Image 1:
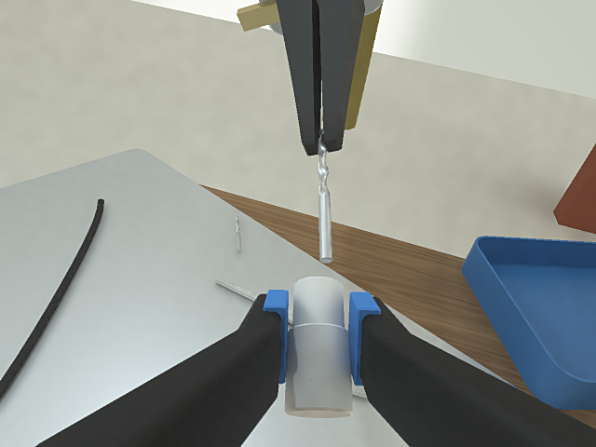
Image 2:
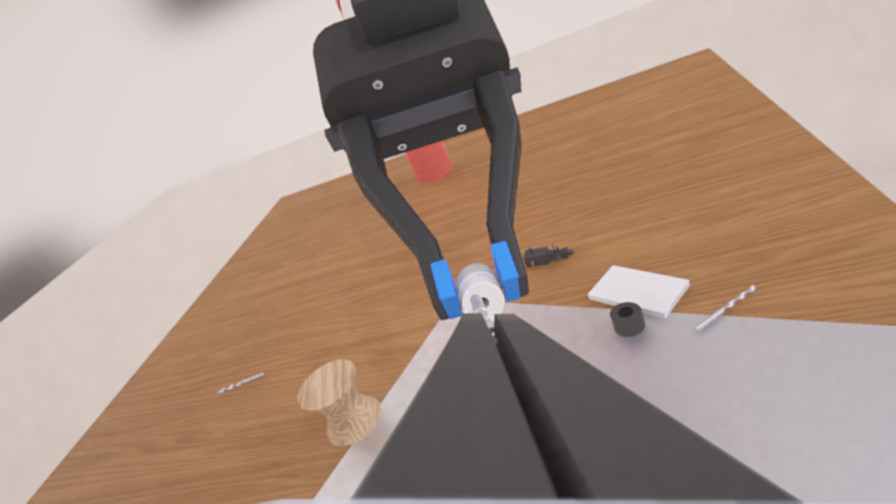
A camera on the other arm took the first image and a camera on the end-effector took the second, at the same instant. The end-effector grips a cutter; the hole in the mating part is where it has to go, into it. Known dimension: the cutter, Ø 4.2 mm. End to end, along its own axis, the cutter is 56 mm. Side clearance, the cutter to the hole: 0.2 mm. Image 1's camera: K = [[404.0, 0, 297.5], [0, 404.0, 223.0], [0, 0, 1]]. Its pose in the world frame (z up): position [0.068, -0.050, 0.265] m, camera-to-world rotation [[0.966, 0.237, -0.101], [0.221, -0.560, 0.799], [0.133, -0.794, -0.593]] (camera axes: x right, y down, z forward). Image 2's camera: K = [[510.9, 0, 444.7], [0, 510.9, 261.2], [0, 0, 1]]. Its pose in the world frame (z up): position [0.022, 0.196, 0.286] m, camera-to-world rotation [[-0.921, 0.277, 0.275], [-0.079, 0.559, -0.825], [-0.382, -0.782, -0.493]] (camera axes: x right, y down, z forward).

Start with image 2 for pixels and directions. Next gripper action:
Swing the cutter's rear end 2° toward the bottom of the picture, pivoting on its leading end. Move the cutter 3.5 mm right and 3.0 mm toward the bottom of the picture. Then slide it straight in.
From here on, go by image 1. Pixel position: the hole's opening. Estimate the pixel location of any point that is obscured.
(318, 285)
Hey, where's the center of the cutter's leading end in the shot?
(326, 261)
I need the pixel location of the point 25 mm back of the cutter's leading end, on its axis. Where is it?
(324, 196)
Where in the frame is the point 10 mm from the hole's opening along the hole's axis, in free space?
(318, 258)
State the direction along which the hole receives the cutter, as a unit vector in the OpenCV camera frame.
[-0.02, 0.85, -0.52]
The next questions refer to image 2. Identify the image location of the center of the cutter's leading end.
(475, 299)
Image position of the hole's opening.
(483, 303)
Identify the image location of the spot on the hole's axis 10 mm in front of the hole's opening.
(485, 309)
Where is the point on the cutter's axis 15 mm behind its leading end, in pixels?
(478, 307)
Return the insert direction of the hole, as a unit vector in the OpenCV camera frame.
[0.00, -0.15, 0.99]
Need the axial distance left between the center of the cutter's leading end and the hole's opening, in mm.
7.0
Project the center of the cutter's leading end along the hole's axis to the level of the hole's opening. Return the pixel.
(474, 295)
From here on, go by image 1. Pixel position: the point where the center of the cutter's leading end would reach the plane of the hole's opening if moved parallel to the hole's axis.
(326, 281)
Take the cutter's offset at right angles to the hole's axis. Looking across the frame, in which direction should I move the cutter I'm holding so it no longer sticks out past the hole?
To the left.
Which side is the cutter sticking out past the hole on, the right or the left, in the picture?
right
